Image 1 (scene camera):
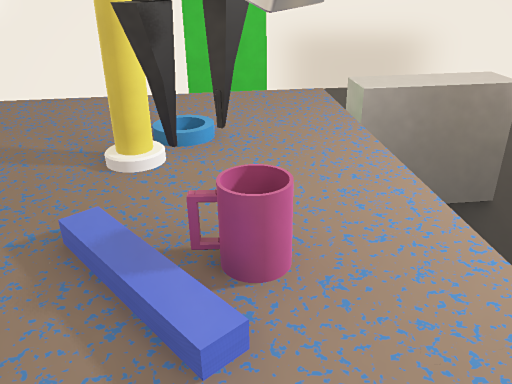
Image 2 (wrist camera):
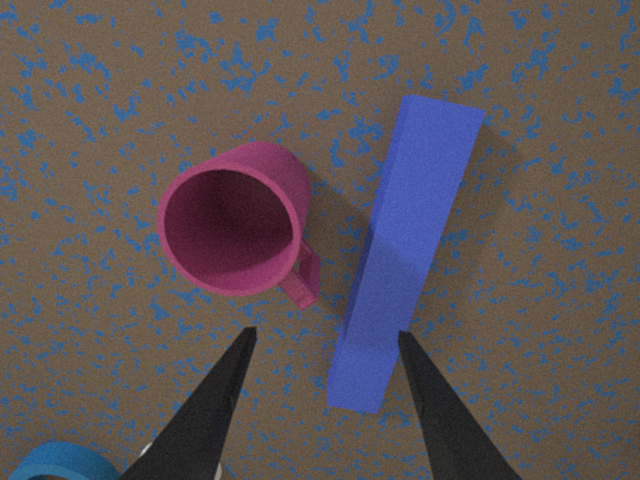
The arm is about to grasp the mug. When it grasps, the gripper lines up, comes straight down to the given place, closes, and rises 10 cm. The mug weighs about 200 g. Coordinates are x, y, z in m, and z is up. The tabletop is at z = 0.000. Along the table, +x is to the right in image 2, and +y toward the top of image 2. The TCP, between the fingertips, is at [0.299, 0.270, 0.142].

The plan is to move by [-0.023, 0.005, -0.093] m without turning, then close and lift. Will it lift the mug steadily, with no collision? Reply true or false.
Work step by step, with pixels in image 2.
Open fingertips: [250, 231] and [333, 233]
Their height above the table: 0.049 m
Way in: clear.
The fingers overlap it by 0.042 m from their tips.
Width at the pads: 0.008 m
Once gripped, the pads press on it head-on.
Weight: about 200 g
Center of mass: [258, 213], 0.028 m horizontally from the middle of where it's gripped
The pads can hold that.
Answer: true
